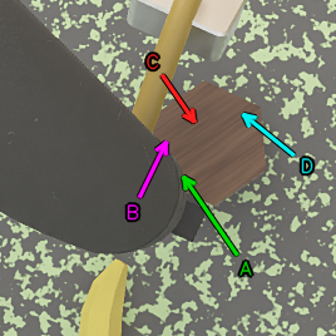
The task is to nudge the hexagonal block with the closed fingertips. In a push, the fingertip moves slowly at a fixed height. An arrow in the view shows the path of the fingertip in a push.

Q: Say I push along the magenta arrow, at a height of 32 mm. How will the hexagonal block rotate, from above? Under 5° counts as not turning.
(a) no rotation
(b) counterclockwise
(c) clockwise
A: c
